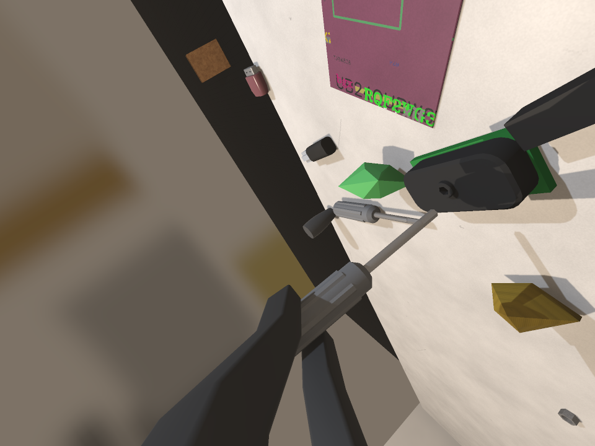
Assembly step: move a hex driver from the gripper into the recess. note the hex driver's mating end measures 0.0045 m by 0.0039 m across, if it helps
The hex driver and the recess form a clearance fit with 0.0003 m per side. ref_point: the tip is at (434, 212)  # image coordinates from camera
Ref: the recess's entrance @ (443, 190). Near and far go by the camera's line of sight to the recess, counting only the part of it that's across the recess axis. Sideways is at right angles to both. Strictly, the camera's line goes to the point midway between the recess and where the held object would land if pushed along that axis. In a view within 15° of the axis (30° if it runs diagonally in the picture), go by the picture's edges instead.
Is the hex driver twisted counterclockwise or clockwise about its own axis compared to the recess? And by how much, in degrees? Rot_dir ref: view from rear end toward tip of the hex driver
Hard to tell from this view: probably between 30° clockwise and 8° counterclockwise. I'd look again from closer, or from another side.
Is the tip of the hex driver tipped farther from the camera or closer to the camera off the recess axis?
Closer
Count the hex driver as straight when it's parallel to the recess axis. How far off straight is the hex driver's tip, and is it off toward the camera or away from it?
5°, toward the camera
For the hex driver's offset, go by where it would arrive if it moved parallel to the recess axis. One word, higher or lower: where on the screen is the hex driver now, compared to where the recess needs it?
lower
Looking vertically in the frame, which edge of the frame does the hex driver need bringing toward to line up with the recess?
The top edge
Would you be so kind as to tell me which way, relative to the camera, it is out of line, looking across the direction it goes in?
Away from the camera
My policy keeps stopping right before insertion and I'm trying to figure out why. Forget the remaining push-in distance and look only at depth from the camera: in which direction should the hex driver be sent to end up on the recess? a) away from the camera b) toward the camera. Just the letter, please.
b
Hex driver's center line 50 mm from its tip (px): (358, 275)
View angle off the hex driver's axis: 59°
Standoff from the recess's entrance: 10.9 mm
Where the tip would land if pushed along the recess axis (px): (448, 199)
